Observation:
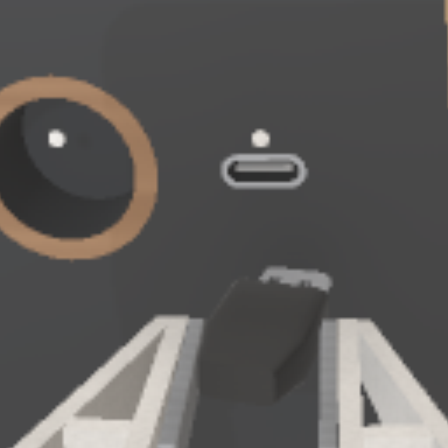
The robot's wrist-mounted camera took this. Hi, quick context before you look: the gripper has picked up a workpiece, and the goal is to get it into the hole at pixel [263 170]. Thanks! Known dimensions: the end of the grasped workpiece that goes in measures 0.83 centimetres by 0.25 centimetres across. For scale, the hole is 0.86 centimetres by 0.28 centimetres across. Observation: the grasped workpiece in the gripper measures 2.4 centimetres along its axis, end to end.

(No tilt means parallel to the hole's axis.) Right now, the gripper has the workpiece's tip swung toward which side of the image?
Right

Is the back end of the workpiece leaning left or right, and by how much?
Left, 8.4°

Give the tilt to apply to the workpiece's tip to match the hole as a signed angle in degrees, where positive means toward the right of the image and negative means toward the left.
-8.4°

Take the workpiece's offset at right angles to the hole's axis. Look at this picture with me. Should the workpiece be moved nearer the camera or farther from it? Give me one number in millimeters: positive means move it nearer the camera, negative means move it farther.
+11.7 mm

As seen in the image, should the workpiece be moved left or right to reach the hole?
Left

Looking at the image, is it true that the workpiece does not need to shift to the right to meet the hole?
Yes

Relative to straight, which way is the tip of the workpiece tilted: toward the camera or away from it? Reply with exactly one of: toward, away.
toward

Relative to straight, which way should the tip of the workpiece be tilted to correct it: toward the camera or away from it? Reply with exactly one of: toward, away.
away
